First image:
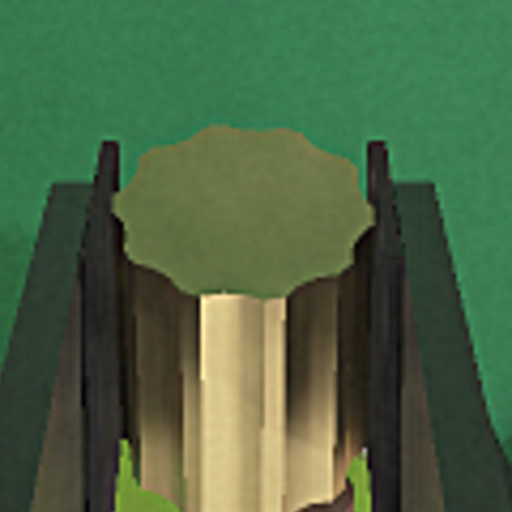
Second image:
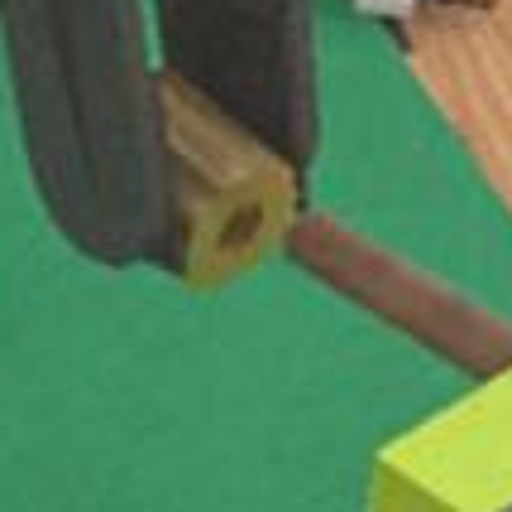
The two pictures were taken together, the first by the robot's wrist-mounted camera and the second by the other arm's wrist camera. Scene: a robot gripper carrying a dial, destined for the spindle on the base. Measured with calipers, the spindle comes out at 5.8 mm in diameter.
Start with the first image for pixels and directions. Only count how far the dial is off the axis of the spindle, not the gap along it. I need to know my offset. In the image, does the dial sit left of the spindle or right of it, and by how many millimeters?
Left of it, 3.9 mm
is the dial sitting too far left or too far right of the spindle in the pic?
too far left
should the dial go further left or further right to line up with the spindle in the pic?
further right
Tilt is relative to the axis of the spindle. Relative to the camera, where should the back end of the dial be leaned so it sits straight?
Away from the camera
